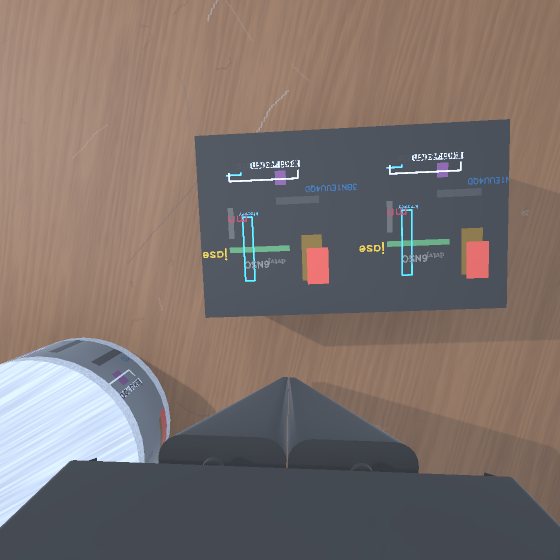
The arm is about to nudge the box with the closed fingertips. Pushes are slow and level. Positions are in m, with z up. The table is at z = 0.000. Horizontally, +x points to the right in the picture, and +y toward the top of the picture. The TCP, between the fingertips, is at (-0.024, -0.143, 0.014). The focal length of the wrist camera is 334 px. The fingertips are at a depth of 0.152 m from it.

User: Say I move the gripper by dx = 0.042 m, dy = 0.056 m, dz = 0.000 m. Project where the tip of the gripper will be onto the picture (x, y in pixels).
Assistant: (384, 265)

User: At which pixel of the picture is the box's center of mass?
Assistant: (341, 227)

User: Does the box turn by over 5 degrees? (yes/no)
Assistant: yes
